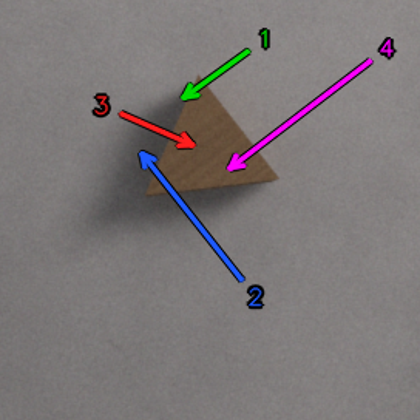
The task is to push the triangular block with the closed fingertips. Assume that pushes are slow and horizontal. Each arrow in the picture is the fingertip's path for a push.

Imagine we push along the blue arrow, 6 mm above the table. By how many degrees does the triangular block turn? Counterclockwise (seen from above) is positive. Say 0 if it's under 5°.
-43
